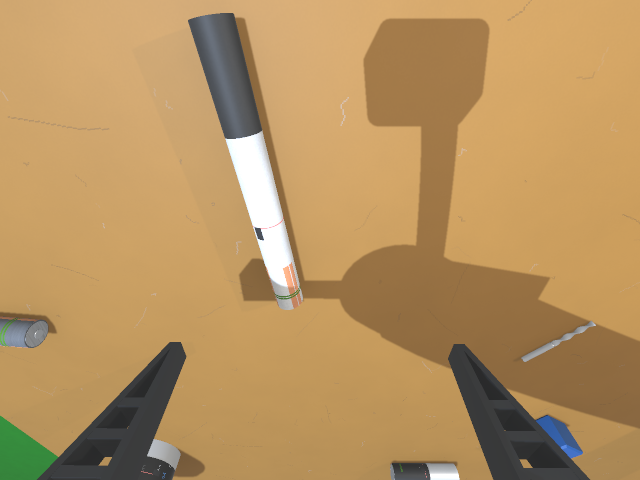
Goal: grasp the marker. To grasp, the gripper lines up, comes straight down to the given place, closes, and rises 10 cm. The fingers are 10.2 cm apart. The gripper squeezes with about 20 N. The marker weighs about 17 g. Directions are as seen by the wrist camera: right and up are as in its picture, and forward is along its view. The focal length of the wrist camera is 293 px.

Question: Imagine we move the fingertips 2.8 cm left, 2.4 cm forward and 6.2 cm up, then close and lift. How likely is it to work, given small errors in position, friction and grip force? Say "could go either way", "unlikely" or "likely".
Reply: unlikely
